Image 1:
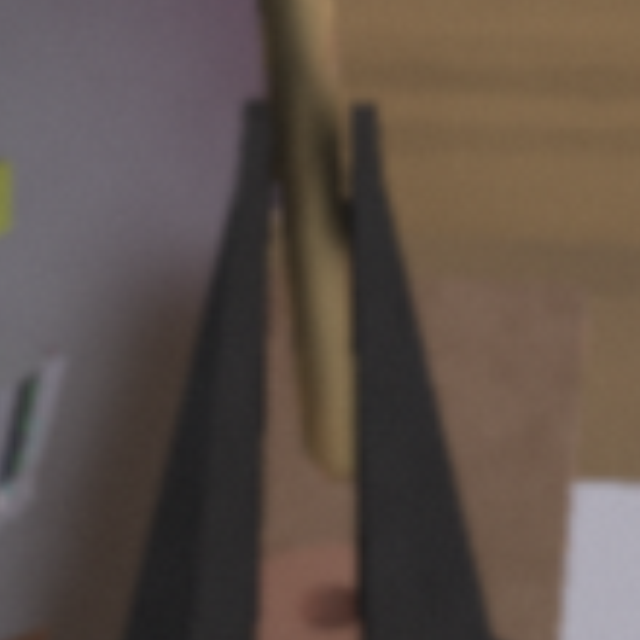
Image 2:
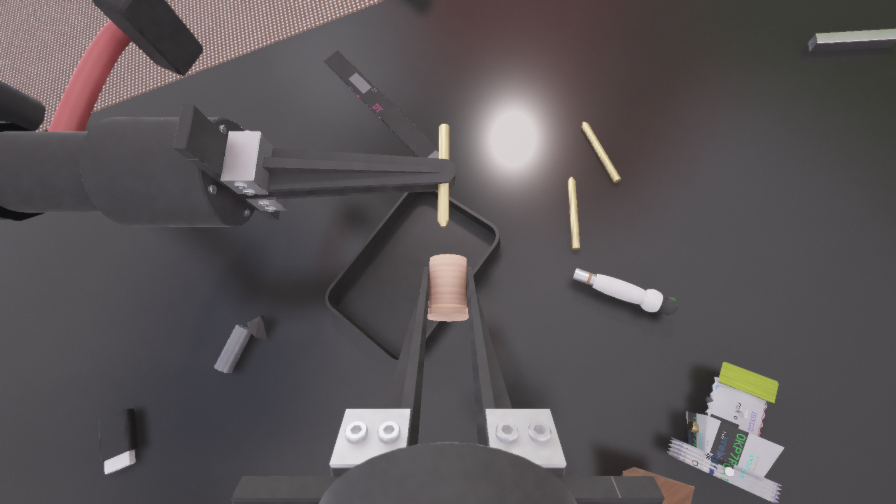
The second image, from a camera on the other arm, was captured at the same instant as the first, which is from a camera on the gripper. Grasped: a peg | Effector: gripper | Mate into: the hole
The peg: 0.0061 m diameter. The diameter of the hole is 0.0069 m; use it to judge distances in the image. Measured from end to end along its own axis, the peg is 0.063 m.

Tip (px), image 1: (338, 475)
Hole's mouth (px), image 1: (331, 607)
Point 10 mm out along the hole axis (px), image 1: (328, 523)
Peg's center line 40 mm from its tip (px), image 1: (301, 89)
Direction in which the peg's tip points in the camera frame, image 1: [0.08, 0.90, 0.42]
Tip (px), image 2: (443, 226)
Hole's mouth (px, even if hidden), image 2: (448, 259)
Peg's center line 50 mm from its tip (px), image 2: (444, 146)
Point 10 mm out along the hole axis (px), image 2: (448, 241)
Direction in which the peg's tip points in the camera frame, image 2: [-0.01, 0.94, -0.34]
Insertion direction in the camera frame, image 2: [-0.01, 0.96, -0.29]
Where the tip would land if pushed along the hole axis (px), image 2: (442, 258)
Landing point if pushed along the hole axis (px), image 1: (342, 627)

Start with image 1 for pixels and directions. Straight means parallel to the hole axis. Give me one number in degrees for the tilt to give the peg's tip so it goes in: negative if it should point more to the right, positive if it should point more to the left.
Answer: +3°

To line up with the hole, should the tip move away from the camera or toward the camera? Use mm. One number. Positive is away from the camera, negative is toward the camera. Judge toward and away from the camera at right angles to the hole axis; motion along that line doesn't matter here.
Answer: 3

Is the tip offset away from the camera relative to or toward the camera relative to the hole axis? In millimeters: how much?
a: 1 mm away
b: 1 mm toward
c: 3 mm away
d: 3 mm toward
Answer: d

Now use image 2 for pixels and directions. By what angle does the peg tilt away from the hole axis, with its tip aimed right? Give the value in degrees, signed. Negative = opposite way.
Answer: 0
